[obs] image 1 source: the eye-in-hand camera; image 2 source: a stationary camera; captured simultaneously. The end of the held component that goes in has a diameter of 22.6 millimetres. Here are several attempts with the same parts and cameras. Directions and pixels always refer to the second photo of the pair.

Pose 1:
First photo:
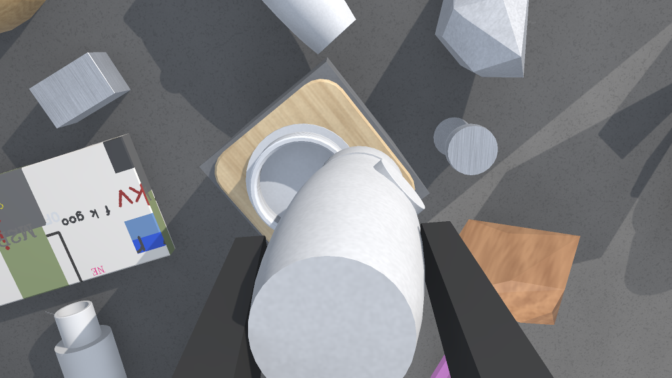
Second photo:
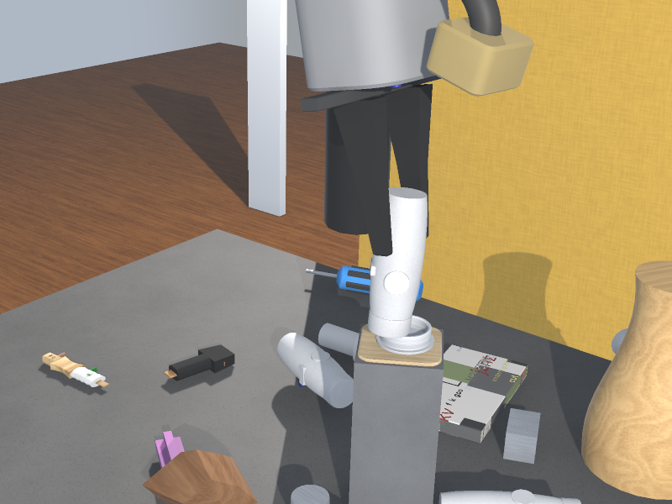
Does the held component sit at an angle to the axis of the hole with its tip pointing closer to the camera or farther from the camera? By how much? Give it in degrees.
4° closer
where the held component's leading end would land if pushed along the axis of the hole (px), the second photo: (388, 334)
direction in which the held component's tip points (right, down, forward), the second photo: [-0.10, 0.94, 0.32]

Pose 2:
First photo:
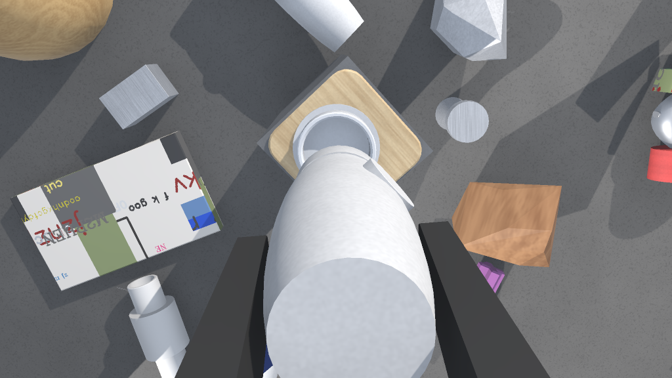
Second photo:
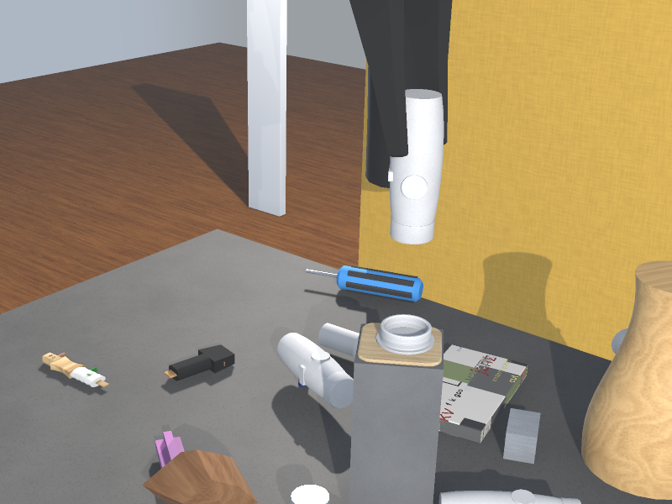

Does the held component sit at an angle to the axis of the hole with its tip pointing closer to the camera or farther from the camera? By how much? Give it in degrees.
0°
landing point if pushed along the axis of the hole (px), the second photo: (406, 325)
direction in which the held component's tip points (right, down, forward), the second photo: [-0.03, 0.92, 0.39]

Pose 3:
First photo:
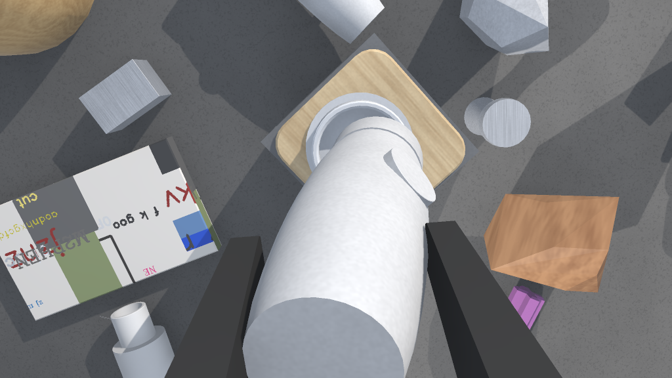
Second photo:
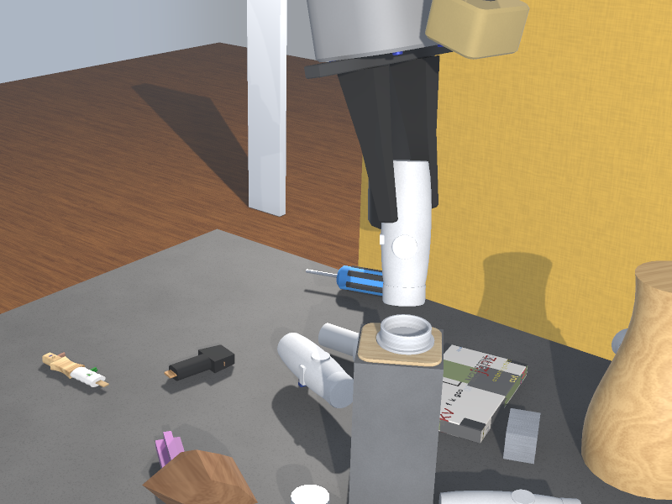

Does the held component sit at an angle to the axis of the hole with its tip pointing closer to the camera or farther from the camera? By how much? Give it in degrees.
15° closer
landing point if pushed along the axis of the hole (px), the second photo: (402, 327)
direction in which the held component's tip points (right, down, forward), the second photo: [-0.02, 0.99, 0.13]

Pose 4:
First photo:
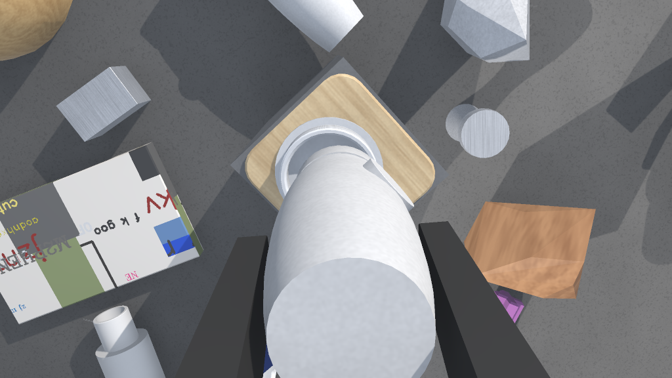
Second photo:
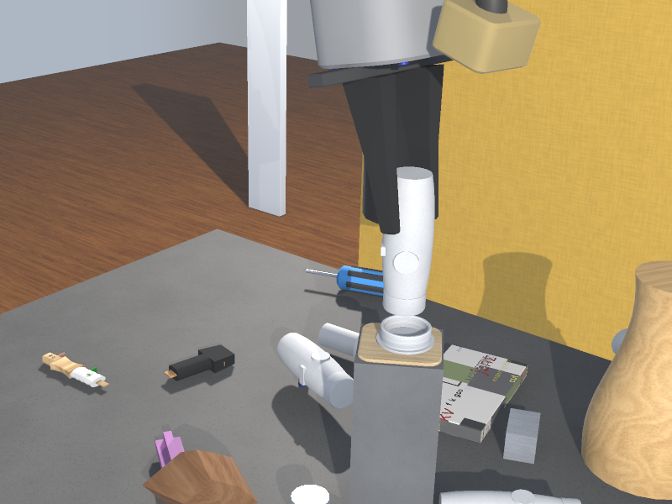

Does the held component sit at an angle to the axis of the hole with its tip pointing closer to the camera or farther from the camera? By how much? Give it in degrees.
0°
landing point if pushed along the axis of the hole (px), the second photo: (402, 326)
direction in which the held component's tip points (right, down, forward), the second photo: [-0.03, 0.92, 0.39]
